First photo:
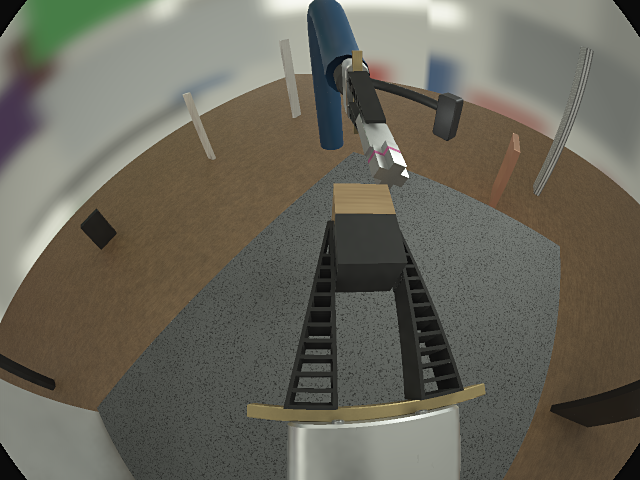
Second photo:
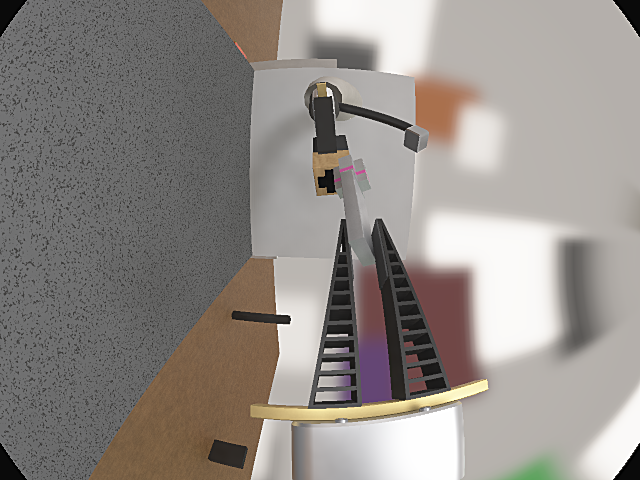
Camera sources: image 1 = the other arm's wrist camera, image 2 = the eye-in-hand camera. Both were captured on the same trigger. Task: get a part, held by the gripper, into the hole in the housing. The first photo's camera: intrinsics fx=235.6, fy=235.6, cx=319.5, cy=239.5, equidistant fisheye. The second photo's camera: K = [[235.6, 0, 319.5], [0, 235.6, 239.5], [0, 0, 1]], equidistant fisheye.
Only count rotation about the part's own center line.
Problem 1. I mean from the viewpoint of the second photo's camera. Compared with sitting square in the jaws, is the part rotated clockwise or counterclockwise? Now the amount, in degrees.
counterclockwise, 24°

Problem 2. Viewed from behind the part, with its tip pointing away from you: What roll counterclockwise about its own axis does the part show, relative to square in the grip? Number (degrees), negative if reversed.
+24

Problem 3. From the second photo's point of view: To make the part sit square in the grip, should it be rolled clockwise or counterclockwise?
clockwise

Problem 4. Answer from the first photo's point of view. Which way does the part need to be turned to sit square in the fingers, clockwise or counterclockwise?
counterclockwise
